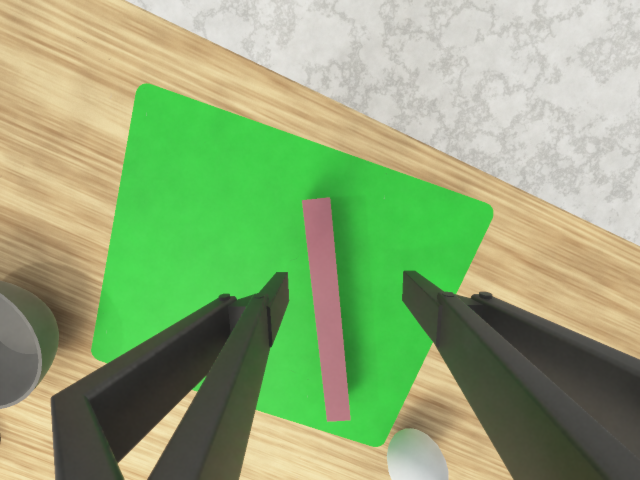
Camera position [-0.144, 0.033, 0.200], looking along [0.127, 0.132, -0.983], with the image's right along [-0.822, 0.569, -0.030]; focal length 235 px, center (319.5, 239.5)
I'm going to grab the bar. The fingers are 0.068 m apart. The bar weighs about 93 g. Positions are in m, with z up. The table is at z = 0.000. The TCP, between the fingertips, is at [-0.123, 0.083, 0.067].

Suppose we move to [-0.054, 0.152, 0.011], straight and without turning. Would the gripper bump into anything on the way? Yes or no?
No

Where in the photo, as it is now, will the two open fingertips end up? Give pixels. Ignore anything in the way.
[282, 363] and [356, 363]

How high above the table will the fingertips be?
0.011 m
